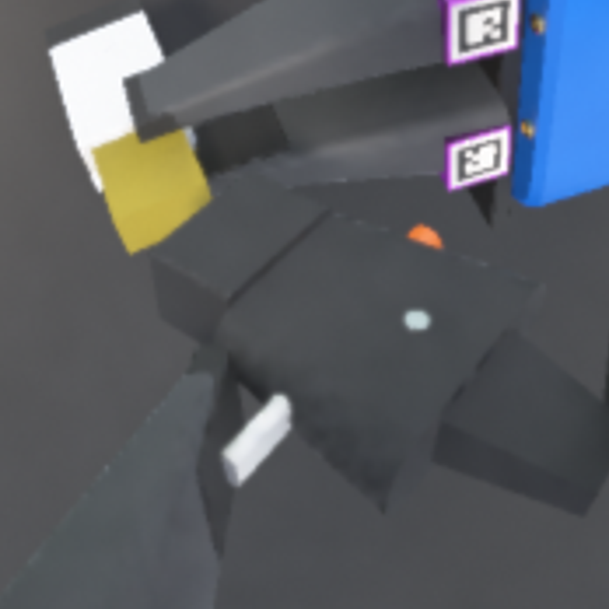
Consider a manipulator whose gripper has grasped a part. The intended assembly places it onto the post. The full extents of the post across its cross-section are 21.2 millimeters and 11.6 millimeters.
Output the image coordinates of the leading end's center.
(205, 243)
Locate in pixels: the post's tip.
(166, 218)
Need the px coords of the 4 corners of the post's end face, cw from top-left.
(113, 221), (206, 182), (217, 216), (129, 254)
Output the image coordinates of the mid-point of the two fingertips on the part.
(423, 380)
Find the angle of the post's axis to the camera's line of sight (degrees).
47 deg
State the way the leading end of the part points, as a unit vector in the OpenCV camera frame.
[-0.84, -0.49, 0.23]
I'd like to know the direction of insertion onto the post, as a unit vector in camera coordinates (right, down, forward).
[-0.44, -0.80, 0.41]
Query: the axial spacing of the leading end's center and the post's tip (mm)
23 mm
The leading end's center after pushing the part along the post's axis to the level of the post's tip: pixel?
(172, 163)
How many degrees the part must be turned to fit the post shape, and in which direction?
12° counterclockwise
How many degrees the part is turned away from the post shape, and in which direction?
12° clockwise
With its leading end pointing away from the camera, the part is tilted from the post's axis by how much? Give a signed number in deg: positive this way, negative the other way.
-2
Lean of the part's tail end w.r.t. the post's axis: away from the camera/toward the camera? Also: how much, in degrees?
Away, 2 deg
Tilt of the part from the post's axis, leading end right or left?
Left
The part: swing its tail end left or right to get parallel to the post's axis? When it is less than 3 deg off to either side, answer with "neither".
Left
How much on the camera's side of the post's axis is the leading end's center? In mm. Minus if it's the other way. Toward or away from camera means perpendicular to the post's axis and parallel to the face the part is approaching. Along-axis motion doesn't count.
15
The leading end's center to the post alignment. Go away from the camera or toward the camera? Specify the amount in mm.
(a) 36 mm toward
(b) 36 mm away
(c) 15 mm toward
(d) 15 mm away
d
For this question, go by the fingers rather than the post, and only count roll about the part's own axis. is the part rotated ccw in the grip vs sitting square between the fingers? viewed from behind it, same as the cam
no
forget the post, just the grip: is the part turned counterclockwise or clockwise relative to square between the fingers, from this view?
clockwise
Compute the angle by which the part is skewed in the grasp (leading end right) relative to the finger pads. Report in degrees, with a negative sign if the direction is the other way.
-54
